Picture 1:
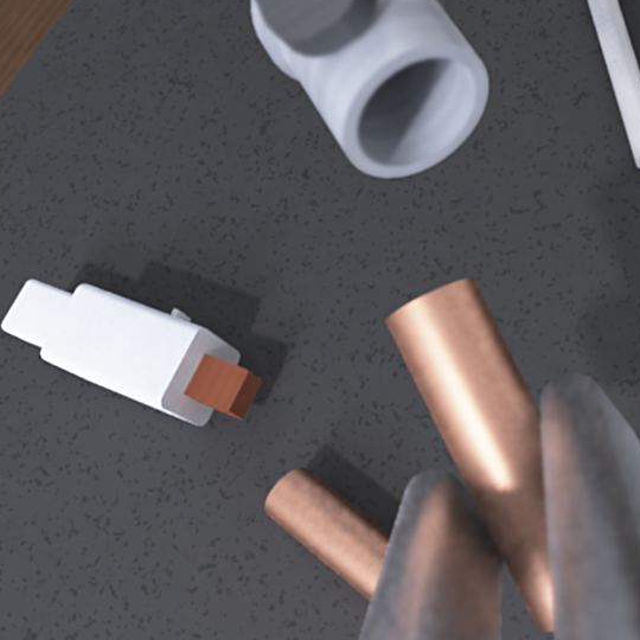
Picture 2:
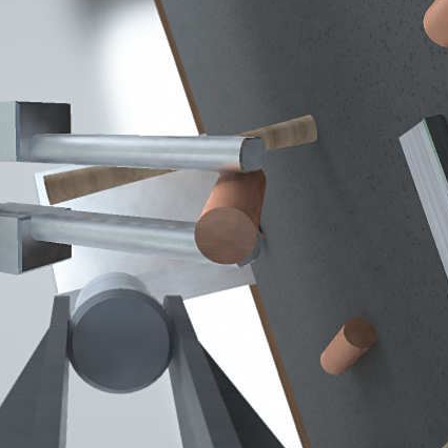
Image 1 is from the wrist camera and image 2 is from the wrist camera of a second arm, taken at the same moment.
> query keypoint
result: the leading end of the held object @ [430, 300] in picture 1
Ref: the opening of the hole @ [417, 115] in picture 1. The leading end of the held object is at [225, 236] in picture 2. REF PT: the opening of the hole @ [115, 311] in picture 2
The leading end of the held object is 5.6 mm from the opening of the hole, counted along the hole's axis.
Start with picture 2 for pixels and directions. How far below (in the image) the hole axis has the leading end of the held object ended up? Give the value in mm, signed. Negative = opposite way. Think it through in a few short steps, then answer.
Tip at [225, 236], hole at [115, 311]
Gap along the axis ≈ 5.6 mm
Pushed straight in, it lands at [230, 239]
Its miss has a component of 71.4 px toward the top of the picture
Scale that way ≈ 4.04 px/mm
Offset = 71.4 / 4.04 = 17.7 mm
=> -17.7

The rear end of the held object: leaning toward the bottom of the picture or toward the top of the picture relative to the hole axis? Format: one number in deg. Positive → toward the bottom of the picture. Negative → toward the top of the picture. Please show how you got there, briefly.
Tip at [225, 236]
50 mm back along its center line: [241, 185]
If it were straight, that would be at [191, 212]
The difference has a component of 27.6 px toward the top of the picture
At about 3.05 px/mm, that's 27.6 / 3.05 = 9.0 mm
Its rear end leans asin(9.0 / 50) = 10° that way, so its tip points toward the bottom of the picture
=> -10

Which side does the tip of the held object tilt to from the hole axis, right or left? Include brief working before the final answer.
Tip at [225, 236]
50 mm back along its center line: [241, 185]
If it were straight, that would be at [191, 212]
The difference has a component of 46.8 px right
At about 3.06 px/mm, that's 46.8 / 3.06 = 15.3 mm
Its rear end leans asin(15.3 / 50) = 18° that way, so its tip points left
=> Left
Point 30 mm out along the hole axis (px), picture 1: [547, 303]
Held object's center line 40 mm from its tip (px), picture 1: [543, 529]
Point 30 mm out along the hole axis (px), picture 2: [110, 283]
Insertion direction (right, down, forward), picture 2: [0.02, 0.13, -0.99]
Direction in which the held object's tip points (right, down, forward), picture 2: [-0.29, 0.30, -0.91]
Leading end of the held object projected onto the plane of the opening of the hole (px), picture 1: [413, 273]
